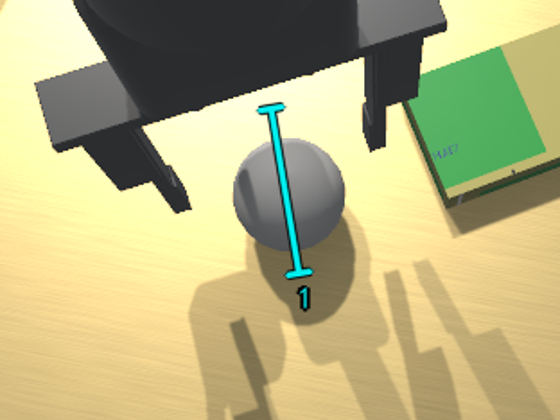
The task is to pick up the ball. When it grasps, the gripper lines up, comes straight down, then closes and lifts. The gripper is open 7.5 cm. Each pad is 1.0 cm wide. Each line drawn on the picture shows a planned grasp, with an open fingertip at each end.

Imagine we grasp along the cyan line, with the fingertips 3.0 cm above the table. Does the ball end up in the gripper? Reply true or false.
true
